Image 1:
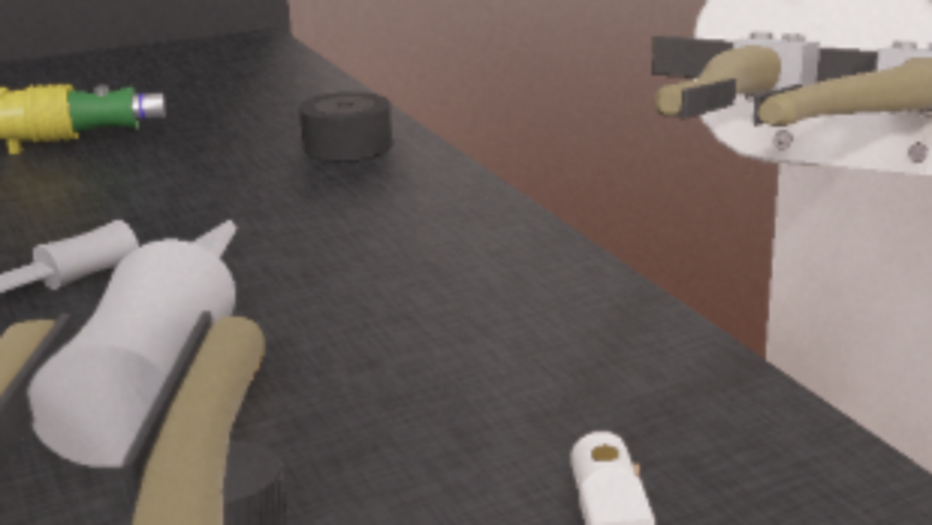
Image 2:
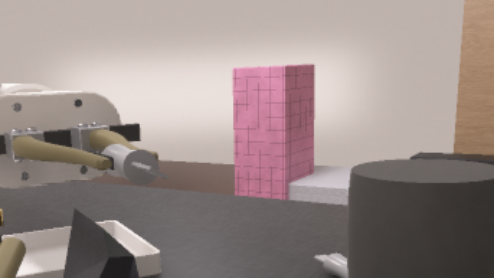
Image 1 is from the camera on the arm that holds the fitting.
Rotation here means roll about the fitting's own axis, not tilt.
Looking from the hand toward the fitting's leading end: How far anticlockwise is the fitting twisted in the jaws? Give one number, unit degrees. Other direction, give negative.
30

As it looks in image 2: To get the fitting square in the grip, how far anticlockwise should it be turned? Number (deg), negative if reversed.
30

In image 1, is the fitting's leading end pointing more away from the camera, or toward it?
away
